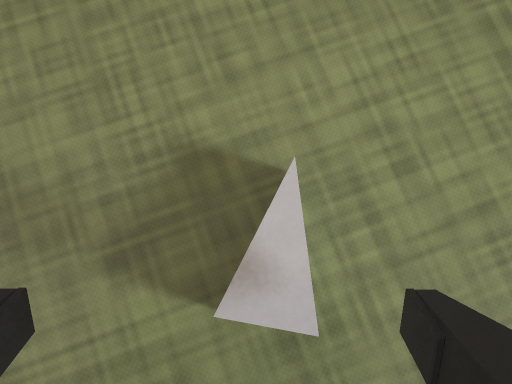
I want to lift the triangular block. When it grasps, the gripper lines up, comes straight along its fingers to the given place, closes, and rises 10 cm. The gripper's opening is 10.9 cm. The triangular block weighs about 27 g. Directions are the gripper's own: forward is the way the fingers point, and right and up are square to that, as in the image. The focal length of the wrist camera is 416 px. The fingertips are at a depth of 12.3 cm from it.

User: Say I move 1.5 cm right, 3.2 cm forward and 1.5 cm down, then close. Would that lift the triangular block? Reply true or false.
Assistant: true
